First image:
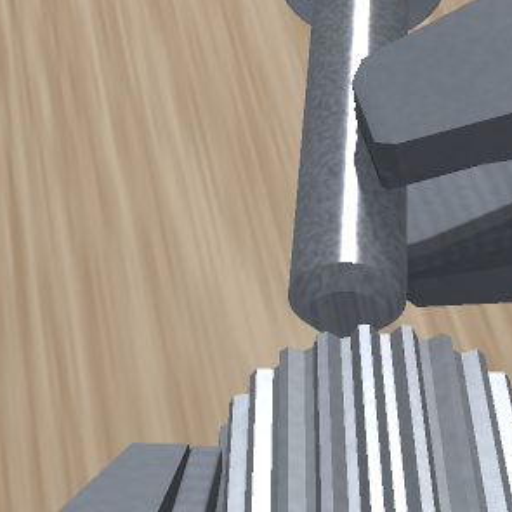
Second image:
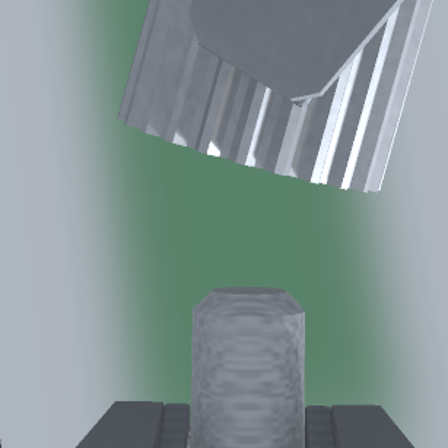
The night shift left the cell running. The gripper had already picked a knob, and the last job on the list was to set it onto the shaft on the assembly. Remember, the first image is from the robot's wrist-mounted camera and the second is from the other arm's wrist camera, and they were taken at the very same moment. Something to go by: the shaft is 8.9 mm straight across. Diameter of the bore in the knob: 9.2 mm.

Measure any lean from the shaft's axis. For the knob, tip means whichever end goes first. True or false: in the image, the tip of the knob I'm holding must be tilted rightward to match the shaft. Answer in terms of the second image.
True
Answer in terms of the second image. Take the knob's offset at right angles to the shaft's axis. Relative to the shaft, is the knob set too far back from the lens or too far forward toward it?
Too far forward toward the lens, 2 mm.
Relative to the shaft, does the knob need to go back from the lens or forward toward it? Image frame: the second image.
Back from the lens, 2 mm.
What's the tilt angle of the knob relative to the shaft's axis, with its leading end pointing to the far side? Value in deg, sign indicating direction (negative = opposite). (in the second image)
6
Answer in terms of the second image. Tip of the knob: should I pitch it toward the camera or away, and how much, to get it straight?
Toward, 6°
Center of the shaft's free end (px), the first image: (346, 315)
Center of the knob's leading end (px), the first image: (374, 446)
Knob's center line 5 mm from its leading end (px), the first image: (378, 502)
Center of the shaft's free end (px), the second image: (249, 290)
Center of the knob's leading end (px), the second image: (248, 152)
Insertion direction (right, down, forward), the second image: [-0.01, 1.00, -0.08]
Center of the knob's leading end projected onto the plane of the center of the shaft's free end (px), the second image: (246, 293)
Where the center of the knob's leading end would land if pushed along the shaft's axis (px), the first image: (377, 315)
